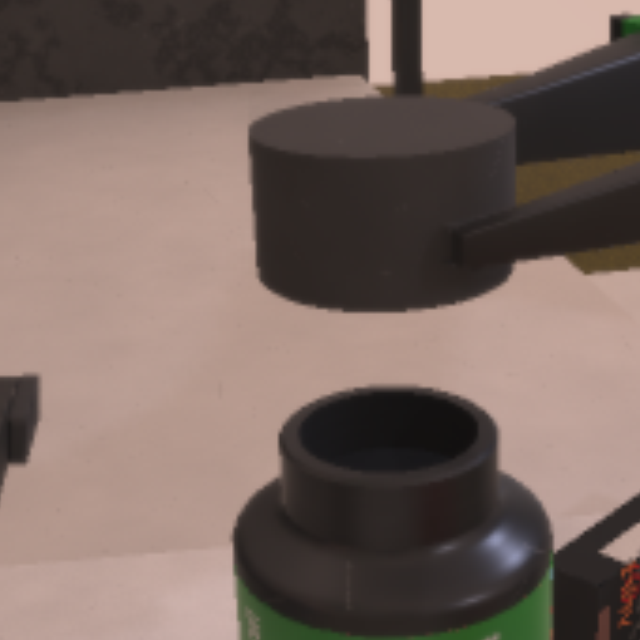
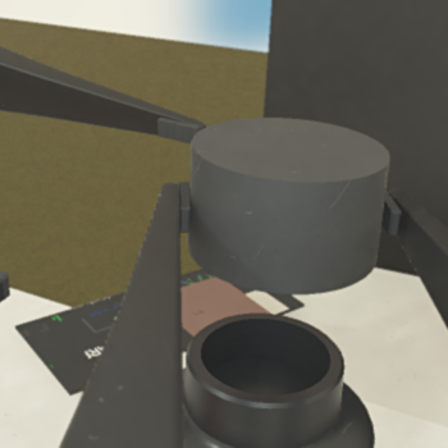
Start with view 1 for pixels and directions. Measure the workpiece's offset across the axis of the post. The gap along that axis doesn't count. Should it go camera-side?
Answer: Yes.
